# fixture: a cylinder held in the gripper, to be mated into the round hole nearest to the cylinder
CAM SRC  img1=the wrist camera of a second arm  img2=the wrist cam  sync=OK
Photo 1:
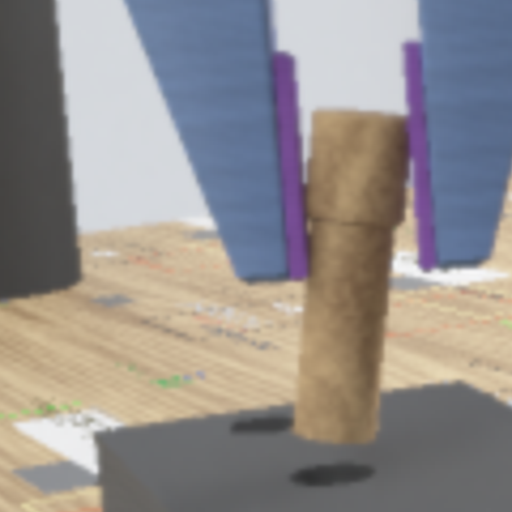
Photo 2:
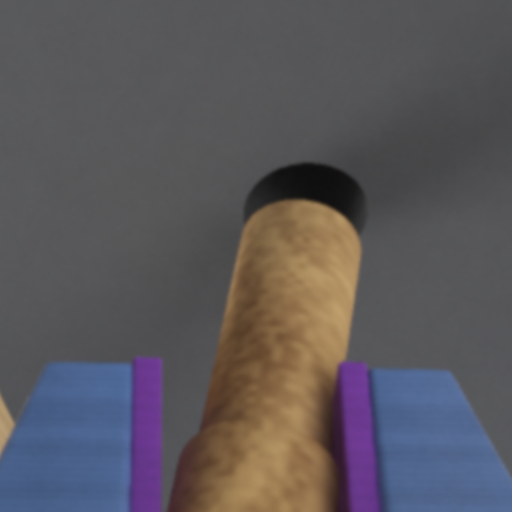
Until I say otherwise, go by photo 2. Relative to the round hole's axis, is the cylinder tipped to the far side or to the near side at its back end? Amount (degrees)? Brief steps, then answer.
If it were straight, the cylinder would be seen about 39° from end-on
It's seen about 41° from end-on
Its back end leans 41 - 39 = 2° to the far side, so its tip points to the near side
Answer: 2° to the far side
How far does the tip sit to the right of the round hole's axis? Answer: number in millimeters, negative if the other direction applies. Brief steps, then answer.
Tip at (301, 247), round hole at (305, 213)
Gap along the axis ≈ 5.0 mm
Pushed straight in, it lands at (297, 210)
Its miss has a component of 7.7 px left
Scale that way ≈ 11.64 px/mm
Offset = 7.7 / 11.64 = 0.7 mm
Answer: -0.7
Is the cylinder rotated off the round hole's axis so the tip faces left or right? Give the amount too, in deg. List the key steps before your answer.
Tip at (301, 247)
20 mm back along its center line: (270, 415)
If it were straight, that would be at (315, 411)
The difference has a component of 45.4 px left
At about 13.14 px/mm, that's 45.4 / 13.14 = 3.5 mm
Its back end leans asin(3.5 / 20) = 10° that way, so its tip points right
Answer: 10° right
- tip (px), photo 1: (334, 434)
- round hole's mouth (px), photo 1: (331, 474)
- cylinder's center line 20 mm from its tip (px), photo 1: (349, 271)
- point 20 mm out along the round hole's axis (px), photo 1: (318, 313)
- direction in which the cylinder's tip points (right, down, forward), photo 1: [-0.08, 0.99, 0.13]
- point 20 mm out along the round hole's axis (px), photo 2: (320, 369)
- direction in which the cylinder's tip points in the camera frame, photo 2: [0.11, -0.67, 0.73]
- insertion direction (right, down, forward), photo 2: [-0.06, -0.65, 0.75]
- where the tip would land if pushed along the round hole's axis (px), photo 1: (337, 474)
